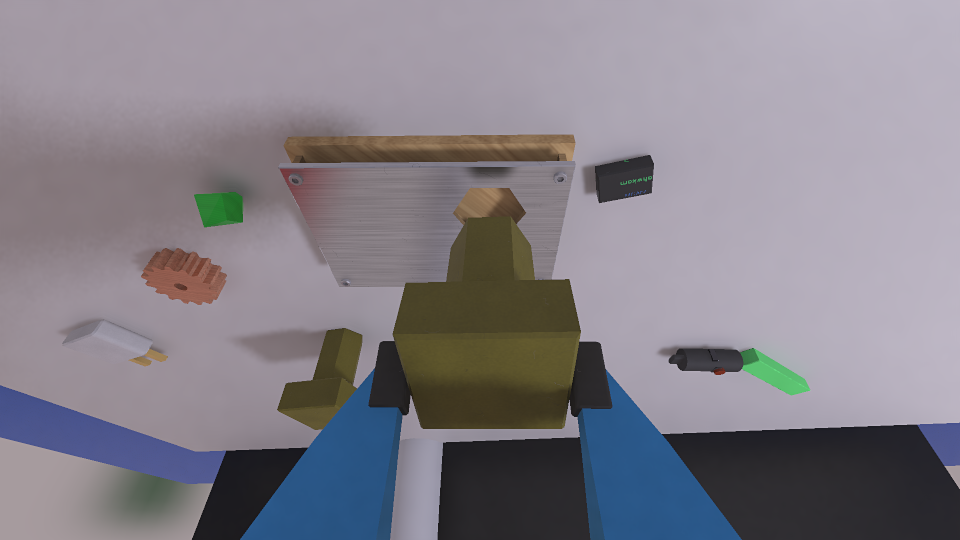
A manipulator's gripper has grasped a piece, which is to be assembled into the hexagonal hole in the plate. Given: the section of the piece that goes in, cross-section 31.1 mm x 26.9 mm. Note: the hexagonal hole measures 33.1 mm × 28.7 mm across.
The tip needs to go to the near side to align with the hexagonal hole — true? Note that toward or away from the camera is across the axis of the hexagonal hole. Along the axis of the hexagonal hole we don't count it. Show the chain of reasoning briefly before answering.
Tip at (490, 244), hexagonal hole at (489, 213)
Gap along the axis ≈ 27.1 mm
Pushed straight in, it lands at (490, 198)
Its miss has a component of 14.8 px to the near side
Scale that way ≈ 1.7 px/mm
Offset = 14.8 / 1.7 = 8.7 mm
Answer: no
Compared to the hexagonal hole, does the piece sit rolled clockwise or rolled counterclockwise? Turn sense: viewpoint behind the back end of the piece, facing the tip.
counterclockwise
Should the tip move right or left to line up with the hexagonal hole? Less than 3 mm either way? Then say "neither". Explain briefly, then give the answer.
Tip at (490, 244), hexagonal hole at (489, 213)
Gap along the axis ≈ 27.1 mm
Pushed straight in, it lands at (490, 198)
Its miss has a component of 1.0 px right
Scale that way ≈ 2.27 px/mm
Offset = 1.0 / 2.27 = 0.4 mm
Answer: neither
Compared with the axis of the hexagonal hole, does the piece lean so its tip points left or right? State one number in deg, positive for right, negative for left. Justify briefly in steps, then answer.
Tip at (490, 244)
50 mm back along its center line: (489, 347)
If it were straight, that would be at (491, 365)
The difference has a component of 1.7 px left
At about 3.33 px/mm, that's 1.7 / 3.33 = 0.5 mm
Its back end leans asin(0.5 / 50) = 1° that way, so its tip points right
Answer: 1
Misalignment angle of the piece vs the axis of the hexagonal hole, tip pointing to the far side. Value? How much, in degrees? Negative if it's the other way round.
11
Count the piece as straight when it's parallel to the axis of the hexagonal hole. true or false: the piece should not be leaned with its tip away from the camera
true
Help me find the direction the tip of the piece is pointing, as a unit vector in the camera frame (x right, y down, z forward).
[0.03, -0.65, 0.76]
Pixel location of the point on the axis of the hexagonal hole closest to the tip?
(489, 259)
